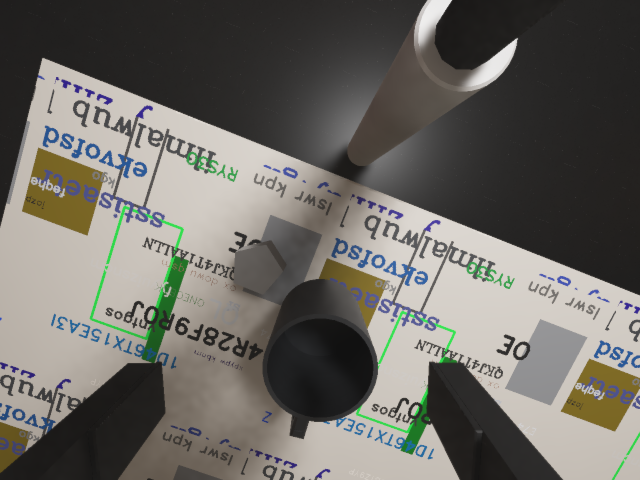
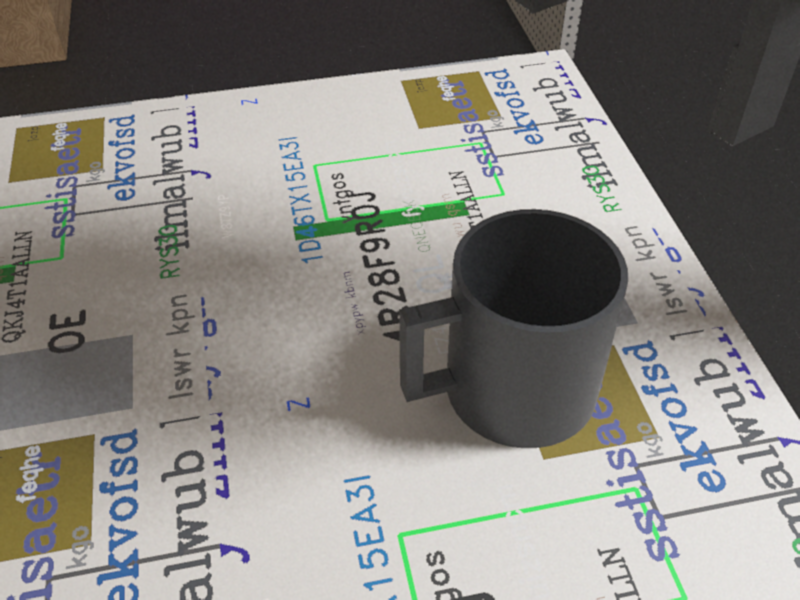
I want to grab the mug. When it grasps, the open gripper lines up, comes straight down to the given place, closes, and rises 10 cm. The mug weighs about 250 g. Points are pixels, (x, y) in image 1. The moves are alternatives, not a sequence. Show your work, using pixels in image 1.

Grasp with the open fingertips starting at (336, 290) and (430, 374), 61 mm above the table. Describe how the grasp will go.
Way in: a finger hits the mug at (327, 315).
Answer: A finger hits the mug on the way in.

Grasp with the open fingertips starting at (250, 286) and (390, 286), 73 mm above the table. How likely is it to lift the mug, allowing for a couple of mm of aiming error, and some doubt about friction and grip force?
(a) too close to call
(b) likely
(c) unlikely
Way in: clear.
Between the pads: nothing. They close 2 mm to the side of it.
Answer: c
